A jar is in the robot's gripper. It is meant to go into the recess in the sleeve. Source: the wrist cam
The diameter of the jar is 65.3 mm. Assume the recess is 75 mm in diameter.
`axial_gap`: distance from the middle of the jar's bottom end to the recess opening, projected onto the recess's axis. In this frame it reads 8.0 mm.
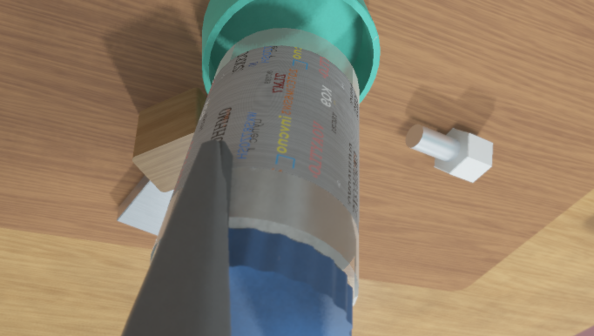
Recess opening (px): (291, 71)
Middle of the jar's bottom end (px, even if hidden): (285, 93)
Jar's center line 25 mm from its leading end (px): (279, 128)
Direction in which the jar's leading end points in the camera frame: [0.14, -0.75, 0.65]
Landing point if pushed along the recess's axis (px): (283, 83)
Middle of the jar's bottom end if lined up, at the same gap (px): (293, 81)
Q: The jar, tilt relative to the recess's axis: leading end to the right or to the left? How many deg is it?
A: 12.0 degrees right
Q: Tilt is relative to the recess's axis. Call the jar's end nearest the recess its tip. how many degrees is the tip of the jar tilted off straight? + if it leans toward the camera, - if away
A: -3.1°
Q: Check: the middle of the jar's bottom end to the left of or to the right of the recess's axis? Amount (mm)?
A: 4.4 mm left
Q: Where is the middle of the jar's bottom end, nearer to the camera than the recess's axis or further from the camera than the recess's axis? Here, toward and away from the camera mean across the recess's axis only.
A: Further
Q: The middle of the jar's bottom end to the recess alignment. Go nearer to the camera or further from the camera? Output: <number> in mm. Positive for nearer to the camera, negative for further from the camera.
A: 5.6
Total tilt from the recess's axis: 12.4 degrees
